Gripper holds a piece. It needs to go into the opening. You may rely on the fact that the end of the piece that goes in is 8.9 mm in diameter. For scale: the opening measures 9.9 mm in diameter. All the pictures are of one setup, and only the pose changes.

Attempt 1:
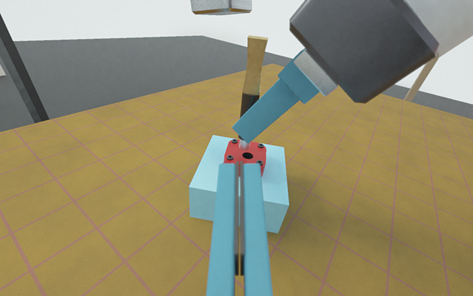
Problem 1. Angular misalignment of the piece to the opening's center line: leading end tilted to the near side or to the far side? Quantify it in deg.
far side, 3.2°
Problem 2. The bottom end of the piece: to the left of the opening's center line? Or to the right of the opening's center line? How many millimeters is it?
left, 4.2 mm
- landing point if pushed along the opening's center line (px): (242, 155)

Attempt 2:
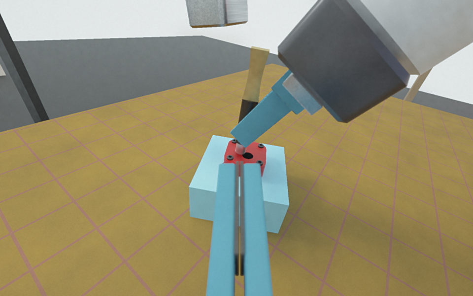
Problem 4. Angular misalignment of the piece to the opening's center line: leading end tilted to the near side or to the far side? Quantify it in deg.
far side, 0.3°
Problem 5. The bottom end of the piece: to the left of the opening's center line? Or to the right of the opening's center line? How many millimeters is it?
left, 7.0 mm
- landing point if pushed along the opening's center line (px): (240, 153)

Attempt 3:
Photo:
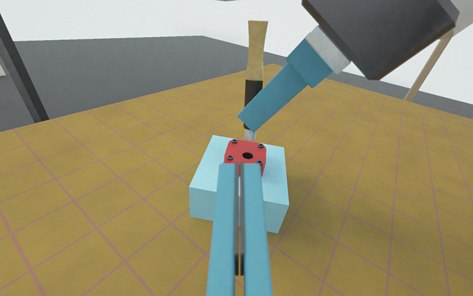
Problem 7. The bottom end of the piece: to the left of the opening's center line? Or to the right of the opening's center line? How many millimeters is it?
left, 0.6 mm
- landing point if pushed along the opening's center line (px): (247, 154)

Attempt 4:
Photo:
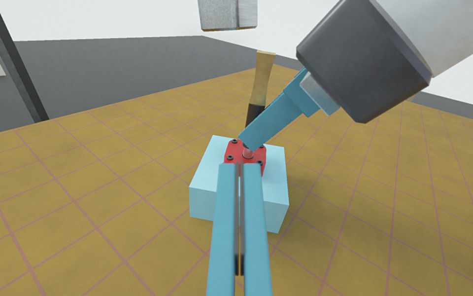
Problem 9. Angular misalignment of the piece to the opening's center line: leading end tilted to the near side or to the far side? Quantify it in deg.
0.0°
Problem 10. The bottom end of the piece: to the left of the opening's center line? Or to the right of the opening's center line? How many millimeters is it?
0.0 mm
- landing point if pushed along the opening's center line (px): (247, 155)
